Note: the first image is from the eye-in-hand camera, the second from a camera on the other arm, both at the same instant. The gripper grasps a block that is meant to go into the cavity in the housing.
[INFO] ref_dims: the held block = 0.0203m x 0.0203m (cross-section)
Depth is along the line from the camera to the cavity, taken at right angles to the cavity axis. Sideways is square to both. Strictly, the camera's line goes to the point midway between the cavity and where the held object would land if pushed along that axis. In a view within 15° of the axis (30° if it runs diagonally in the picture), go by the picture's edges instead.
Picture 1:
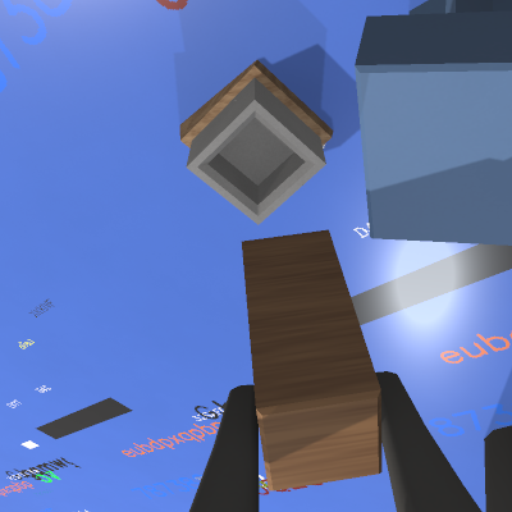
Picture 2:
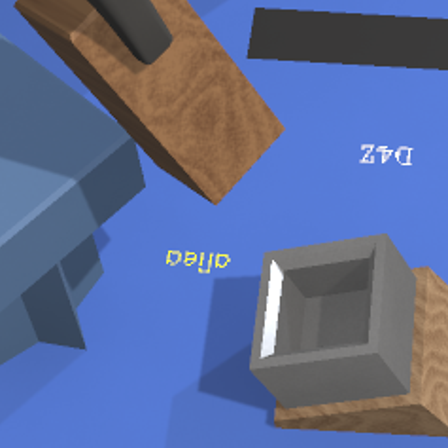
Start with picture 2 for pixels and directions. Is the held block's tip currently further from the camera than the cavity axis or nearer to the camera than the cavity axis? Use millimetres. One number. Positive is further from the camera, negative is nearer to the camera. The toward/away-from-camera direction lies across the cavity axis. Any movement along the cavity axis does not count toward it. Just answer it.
8.0
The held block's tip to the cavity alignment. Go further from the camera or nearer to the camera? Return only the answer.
Nearer
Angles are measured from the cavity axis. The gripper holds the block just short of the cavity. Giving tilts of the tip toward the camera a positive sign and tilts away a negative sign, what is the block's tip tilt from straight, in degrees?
+4°
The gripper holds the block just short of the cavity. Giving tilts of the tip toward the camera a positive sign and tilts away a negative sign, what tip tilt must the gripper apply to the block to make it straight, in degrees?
-4°
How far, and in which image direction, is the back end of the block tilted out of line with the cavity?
2° to the left
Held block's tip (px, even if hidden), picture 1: [288, 269]
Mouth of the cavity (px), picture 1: [256, 165]
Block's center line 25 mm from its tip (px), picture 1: [302, 340]
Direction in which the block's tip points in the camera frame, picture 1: [-0.12, -0.47, 0.88]
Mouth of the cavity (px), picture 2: [318, 300]
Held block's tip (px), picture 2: [222, 150]
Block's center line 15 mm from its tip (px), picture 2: [184, 104]
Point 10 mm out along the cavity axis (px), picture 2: [300, 277]
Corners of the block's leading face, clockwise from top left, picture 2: [227, 100], [282, 132], [218, 203], [165, 167]
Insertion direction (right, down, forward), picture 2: [0.34, 0.54, 0.77]
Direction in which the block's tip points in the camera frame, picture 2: [0.39, 0.56, 0.73]
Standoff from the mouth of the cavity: 45.8 mm
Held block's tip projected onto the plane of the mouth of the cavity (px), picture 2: [313, 268]
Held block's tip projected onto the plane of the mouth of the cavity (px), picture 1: [281, 179]
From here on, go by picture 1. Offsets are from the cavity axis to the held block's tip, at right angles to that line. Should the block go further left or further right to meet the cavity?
left
